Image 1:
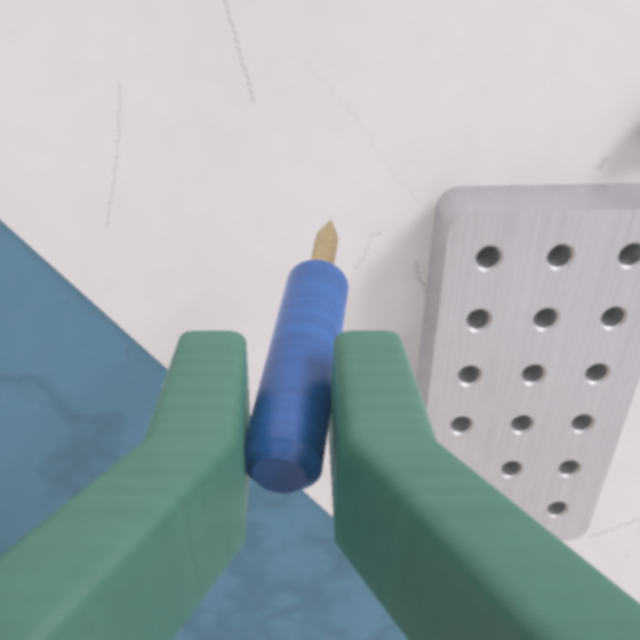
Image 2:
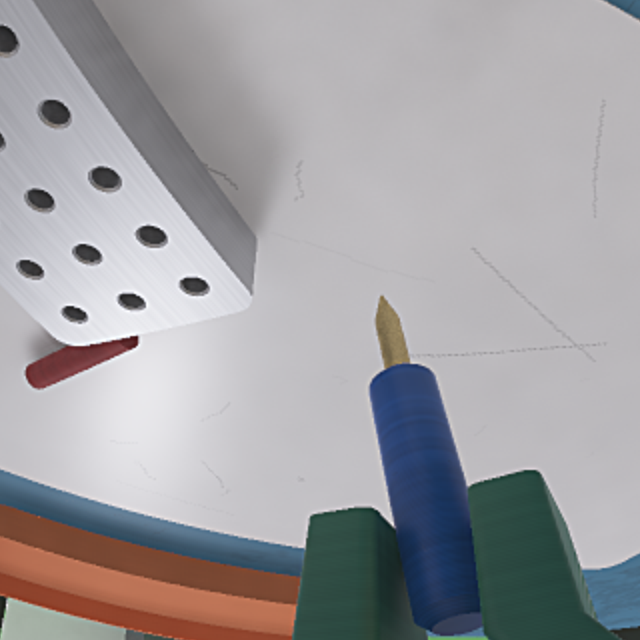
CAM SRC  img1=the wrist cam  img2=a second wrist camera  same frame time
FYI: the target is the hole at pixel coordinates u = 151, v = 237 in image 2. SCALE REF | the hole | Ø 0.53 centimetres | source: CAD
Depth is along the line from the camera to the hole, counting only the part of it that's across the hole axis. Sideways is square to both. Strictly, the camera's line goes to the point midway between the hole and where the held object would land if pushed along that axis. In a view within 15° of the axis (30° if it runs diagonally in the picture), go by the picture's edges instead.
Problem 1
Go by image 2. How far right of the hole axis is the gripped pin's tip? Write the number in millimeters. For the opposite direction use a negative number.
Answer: 44.2
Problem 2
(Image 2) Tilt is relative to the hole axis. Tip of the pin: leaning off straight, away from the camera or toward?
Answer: Away
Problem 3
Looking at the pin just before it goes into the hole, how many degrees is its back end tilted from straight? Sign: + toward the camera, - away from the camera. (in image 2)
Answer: +11°
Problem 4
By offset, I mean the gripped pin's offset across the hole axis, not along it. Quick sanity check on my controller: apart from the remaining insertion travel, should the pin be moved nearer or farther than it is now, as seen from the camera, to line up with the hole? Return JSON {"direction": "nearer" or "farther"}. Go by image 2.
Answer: {"direction": "nearer"}
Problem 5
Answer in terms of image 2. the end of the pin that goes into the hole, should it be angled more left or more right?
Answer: right
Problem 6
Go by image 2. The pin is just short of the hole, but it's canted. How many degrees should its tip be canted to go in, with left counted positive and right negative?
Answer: -4°
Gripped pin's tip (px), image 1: [330, 221]
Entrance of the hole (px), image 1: [478, 320]
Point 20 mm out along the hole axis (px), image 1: [500, 368]
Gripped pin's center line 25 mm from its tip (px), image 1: [316, 291]
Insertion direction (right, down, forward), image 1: [0.00, -0.59, 0.81]
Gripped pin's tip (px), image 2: [381, 296]
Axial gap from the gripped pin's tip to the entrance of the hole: 5.2 mm
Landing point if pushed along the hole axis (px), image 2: [380, 276]
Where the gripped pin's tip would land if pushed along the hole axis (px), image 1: [329, 211]
